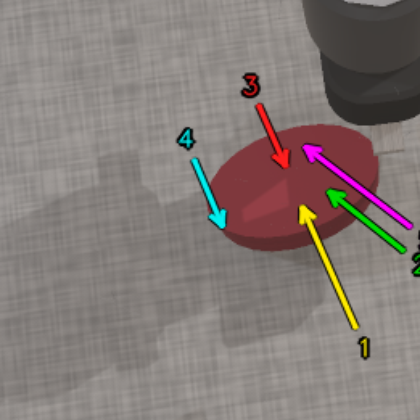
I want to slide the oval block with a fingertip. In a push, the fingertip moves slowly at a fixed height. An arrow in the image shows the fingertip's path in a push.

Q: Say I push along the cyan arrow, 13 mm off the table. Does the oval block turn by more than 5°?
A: Yes.
